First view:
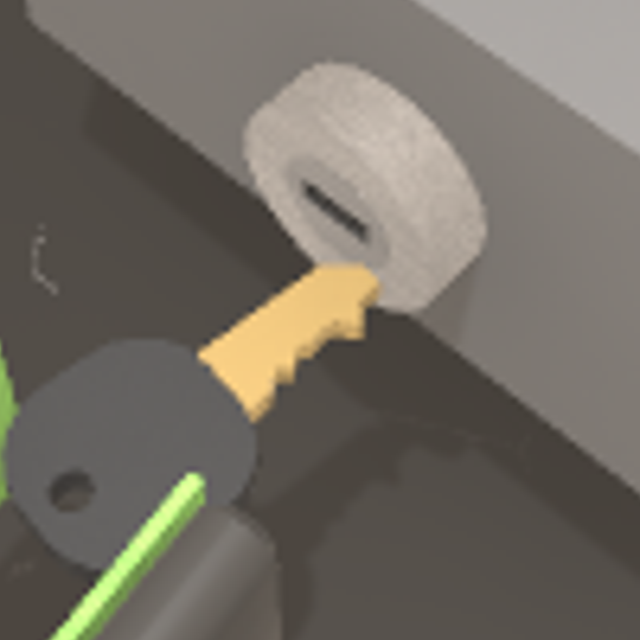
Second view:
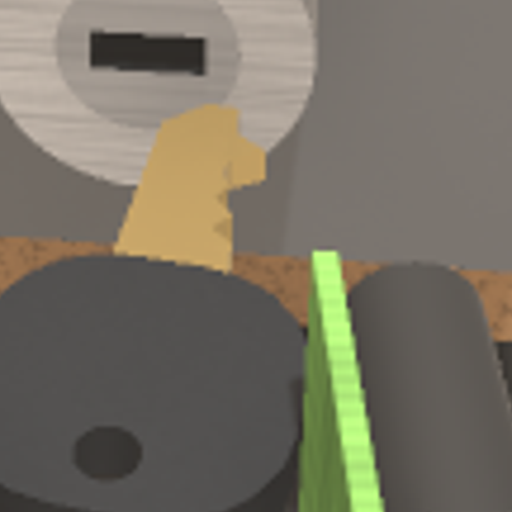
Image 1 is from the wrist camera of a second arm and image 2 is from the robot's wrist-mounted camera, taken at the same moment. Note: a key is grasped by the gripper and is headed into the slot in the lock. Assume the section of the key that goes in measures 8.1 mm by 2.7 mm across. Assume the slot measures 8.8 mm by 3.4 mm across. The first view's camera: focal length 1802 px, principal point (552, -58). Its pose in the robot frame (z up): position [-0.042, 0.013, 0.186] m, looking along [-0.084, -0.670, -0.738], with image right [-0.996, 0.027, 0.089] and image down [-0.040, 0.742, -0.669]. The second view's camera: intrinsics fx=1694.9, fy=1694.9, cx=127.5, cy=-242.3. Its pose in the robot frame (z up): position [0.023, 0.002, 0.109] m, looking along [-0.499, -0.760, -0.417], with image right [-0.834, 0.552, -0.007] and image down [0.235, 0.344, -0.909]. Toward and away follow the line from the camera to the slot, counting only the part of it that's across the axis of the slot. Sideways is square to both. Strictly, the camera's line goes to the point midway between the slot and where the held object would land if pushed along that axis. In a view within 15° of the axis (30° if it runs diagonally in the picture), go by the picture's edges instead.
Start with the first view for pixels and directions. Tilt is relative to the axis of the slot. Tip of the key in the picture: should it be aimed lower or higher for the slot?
higher
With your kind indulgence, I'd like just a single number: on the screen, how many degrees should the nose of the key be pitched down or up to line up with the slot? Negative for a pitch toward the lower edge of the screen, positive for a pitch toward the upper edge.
+7.0°
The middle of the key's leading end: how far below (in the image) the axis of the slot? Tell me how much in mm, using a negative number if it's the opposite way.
7.3
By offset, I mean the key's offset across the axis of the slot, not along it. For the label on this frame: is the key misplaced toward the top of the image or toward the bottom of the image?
Bottom
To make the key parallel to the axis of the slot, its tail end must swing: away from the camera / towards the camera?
Towards
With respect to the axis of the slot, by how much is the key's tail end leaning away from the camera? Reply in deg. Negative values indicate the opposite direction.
2.6
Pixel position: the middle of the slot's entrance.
(336, 212)
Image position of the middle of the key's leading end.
(372, 280)
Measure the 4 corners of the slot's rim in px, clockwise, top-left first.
(304, 178), (369, 228), (369, 247), (304, 197)
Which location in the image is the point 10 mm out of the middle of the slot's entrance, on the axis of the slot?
(264, 278)
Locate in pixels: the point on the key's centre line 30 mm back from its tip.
(117, 469)
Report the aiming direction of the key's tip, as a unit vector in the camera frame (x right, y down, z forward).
[0.71, -0.47, 0.52]
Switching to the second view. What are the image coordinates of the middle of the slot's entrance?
(147, 53)
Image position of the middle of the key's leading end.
(223, 121)
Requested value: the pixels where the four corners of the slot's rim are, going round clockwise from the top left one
(89, 30), (205, 37), (205, 75), (90, 68)
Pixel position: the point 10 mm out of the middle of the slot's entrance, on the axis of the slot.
(132, 134)
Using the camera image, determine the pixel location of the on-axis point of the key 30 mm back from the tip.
(127, 417)
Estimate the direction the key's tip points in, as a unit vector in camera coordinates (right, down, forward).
[0.24, -0.40, 0.88]
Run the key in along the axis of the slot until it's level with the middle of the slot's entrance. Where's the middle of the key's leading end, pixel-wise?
(223, 111)
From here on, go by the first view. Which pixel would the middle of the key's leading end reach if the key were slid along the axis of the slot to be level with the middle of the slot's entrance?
(380, 273)
